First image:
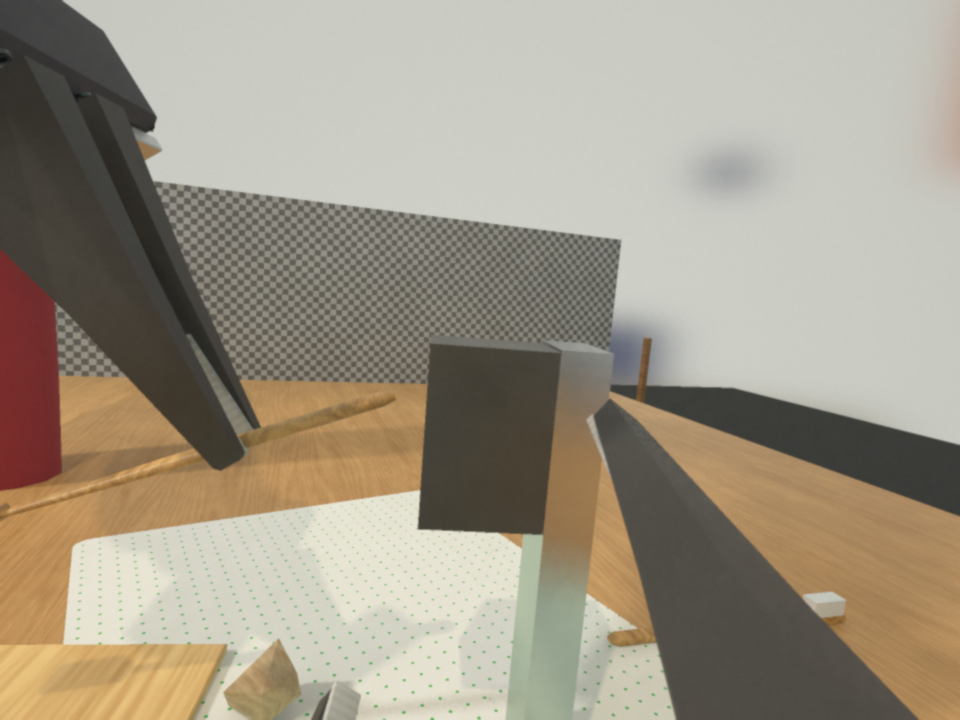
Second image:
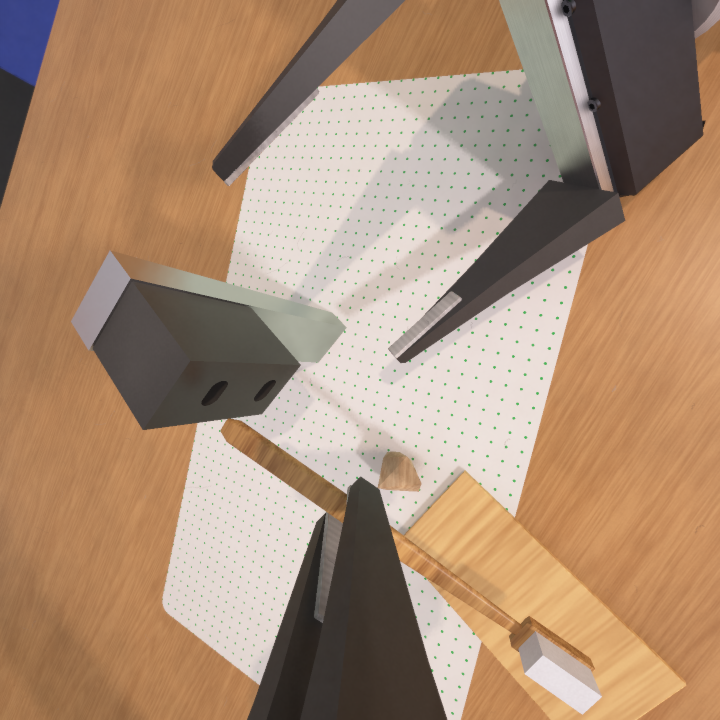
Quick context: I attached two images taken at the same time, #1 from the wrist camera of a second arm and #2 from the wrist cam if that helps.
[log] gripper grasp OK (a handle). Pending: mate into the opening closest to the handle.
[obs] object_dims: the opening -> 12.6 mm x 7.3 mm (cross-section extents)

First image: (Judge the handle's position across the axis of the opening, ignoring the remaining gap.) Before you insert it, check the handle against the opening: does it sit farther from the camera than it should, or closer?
Farther
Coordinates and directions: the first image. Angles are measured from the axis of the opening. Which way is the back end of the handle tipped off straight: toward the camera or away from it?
The back end is tipped toward the camera.
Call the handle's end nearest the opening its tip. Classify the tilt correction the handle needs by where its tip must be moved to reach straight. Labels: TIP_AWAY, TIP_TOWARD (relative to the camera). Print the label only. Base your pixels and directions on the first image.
TIP_TOWARD
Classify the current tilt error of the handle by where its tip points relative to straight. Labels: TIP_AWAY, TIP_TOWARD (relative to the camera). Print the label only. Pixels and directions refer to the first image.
TIP_AWAY
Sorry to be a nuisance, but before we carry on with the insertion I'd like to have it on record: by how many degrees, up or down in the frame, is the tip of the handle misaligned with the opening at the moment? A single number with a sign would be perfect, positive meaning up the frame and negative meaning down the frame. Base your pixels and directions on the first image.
+21°
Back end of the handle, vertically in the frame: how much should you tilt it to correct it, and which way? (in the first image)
21°, up
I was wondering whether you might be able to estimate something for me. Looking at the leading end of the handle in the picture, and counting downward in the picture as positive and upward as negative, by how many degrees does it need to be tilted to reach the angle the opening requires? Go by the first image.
+21°
